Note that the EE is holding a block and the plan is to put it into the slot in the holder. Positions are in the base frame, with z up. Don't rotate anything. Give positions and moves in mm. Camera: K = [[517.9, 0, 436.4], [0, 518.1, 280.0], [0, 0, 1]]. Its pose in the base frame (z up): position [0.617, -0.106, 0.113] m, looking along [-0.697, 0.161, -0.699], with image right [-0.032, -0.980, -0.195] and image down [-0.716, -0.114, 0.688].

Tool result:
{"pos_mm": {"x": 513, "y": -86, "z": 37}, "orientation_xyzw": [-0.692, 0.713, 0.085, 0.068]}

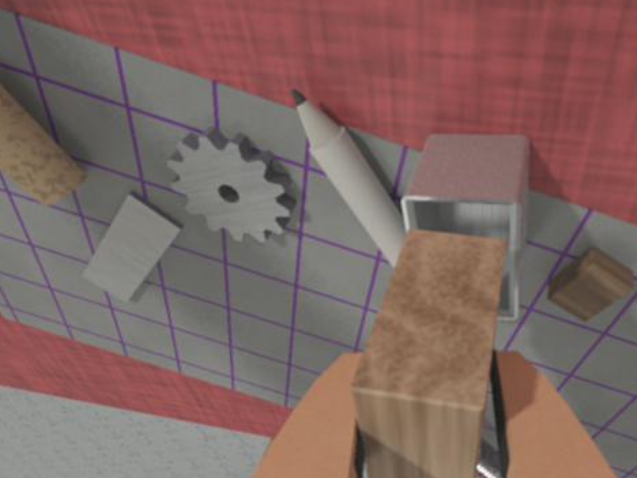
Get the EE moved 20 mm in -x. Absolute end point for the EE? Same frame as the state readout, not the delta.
{"x": 493, "y": -86, "z": 37}
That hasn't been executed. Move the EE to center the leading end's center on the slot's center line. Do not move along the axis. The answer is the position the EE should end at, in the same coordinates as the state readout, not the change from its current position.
{"x": 511, "y": -86, "z": 37}
